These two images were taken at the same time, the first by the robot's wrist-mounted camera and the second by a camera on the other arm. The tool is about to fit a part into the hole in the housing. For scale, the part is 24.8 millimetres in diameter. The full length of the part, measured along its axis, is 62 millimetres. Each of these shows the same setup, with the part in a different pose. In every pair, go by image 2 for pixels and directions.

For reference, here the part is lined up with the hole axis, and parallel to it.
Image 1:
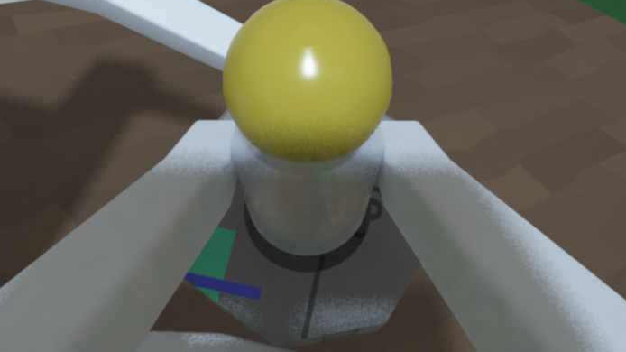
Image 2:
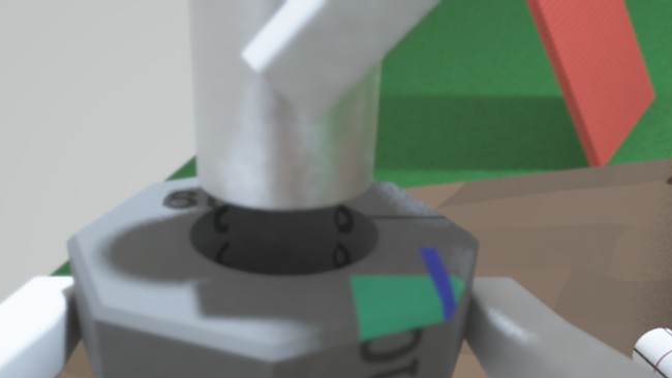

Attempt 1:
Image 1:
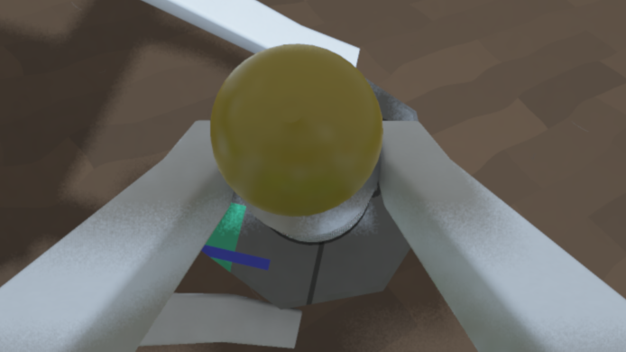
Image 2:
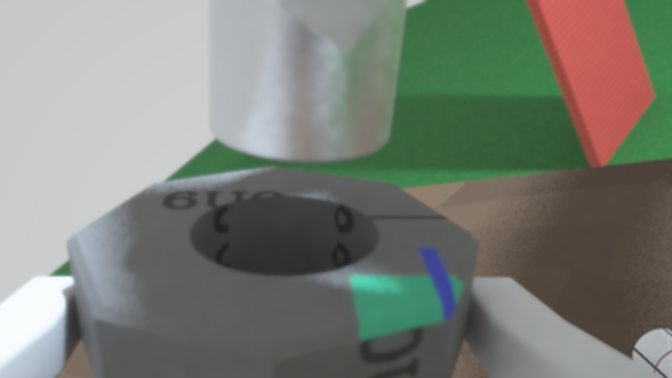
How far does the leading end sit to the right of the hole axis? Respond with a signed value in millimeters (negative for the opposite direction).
+1.9
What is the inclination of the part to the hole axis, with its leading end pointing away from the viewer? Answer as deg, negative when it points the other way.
+2
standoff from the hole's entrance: 15.1 mm

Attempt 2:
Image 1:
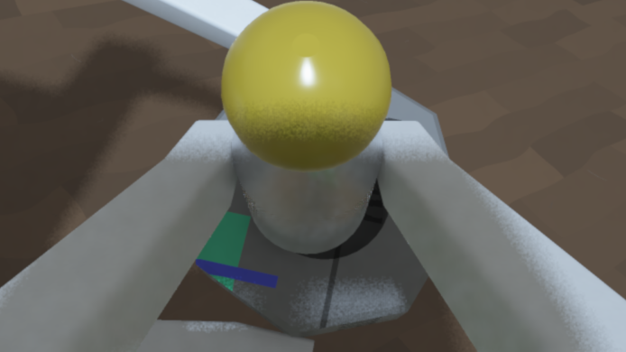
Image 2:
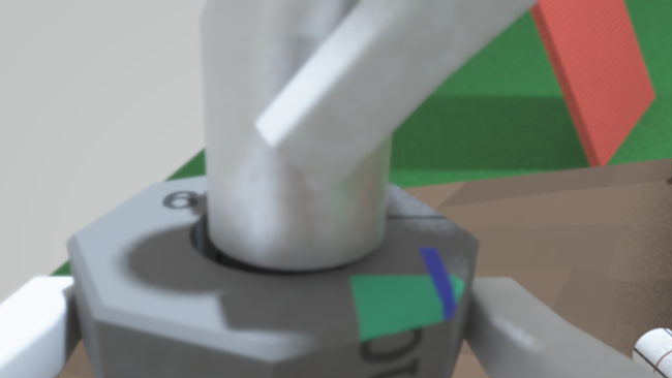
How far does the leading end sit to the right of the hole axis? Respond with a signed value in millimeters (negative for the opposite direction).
+1.7
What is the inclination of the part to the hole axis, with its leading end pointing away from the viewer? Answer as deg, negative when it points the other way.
0
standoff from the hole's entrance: 1.4 mm

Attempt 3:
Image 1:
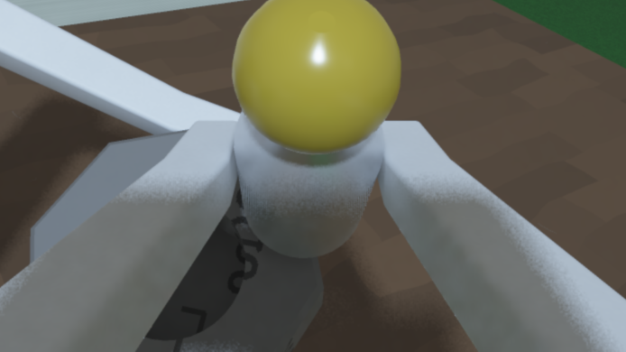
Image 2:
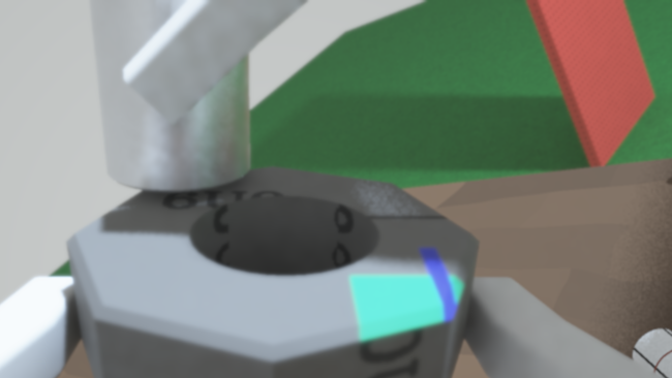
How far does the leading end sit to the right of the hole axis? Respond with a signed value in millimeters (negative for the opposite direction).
-16.5
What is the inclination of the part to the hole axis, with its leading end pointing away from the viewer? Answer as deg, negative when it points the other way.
-2
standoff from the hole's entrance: 1.6 mm

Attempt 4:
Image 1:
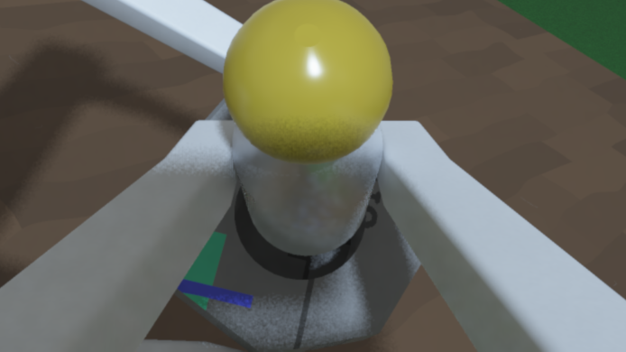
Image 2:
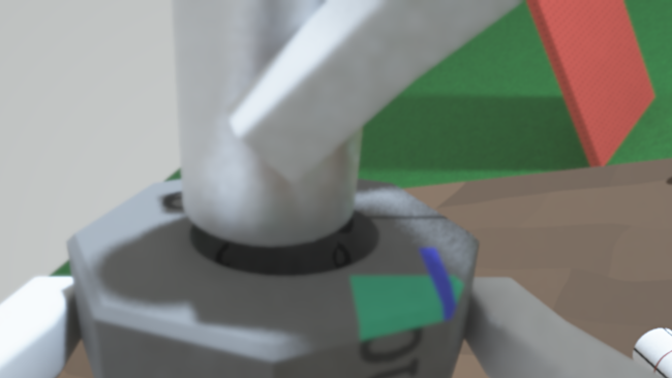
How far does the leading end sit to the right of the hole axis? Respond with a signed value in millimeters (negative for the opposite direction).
-2.3
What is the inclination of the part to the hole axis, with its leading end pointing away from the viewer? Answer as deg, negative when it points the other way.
+7
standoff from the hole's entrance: 4.5 mm
